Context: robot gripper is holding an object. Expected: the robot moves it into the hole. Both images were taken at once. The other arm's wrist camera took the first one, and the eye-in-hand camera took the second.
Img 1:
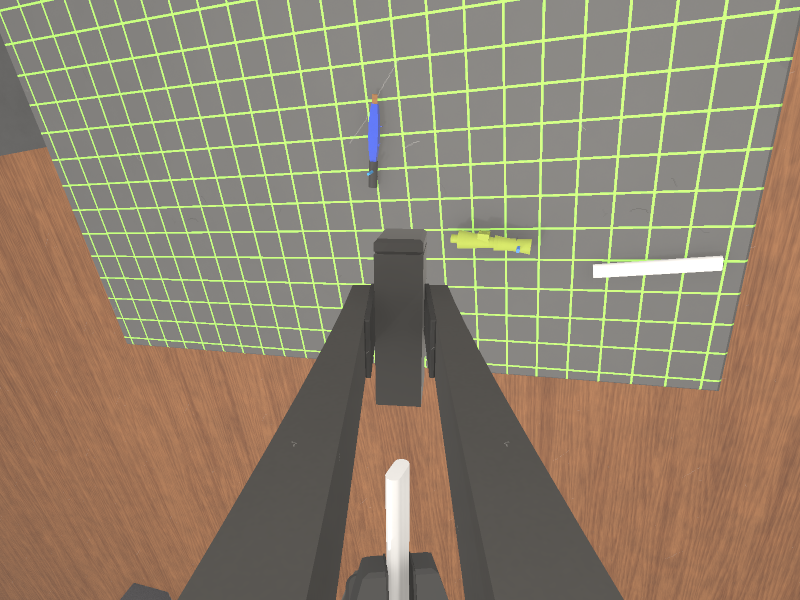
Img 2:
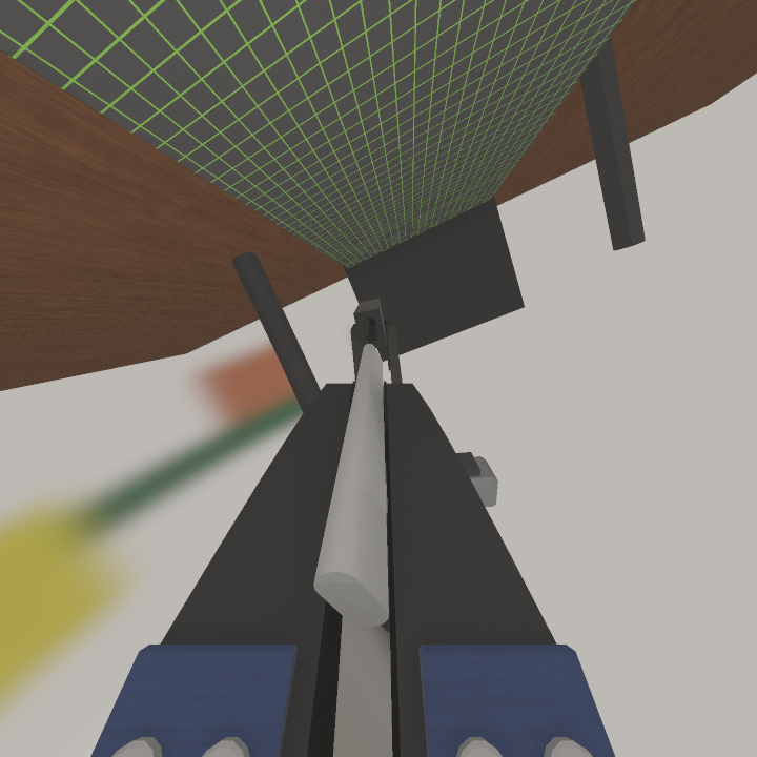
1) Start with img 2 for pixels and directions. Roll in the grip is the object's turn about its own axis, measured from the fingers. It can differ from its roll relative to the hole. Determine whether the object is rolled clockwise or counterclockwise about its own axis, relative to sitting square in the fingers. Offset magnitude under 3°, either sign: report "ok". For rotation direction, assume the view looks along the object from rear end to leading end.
counterclockwise

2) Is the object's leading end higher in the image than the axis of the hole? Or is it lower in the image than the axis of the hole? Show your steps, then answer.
Leading end at (373, 355), hole at (370, 330)
Gap along the axis ≈ 22.9 mm
Pushed straight in, it lands at (373, 340)
Its miss has a component of 10.3 px down in the image
Scale that way ≈ 2.08 px/mm
Offset = 10.3 / 2.08 = 5.0 mm
So: lower

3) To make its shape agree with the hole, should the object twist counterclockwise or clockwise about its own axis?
clockwise
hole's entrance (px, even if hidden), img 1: (401, 390)
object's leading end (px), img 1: (397, 469)
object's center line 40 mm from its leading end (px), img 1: (398, 577)
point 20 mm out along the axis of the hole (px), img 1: (401, 450)
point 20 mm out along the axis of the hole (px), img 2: (369, 341)
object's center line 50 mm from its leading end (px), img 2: (367, 429)
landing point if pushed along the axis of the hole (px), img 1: (397, 398)

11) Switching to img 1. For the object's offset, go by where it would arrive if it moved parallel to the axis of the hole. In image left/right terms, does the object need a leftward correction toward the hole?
No

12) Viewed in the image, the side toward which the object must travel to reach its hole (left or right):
Right
